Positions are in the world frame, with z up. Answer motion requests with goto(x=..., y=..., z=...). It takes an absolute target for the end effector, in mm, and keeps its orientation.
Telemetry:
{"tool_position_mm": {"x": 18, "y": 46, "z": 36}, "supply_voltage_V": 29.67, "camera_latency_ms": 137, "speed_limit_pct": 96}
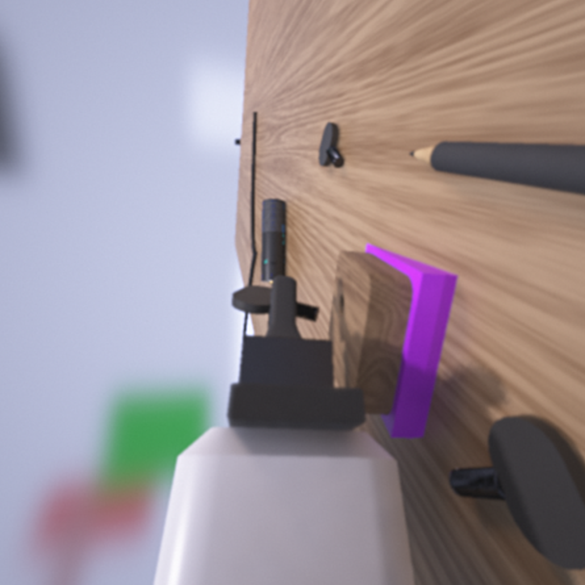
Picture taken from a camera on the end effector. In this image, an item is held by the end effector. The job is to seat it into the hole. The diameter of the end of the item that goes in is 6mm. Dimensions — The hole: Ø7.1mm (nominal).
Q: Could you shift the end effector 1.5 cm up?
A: goto(x=18, y=46, z=51)
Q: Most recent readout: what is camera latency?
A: 137 ms
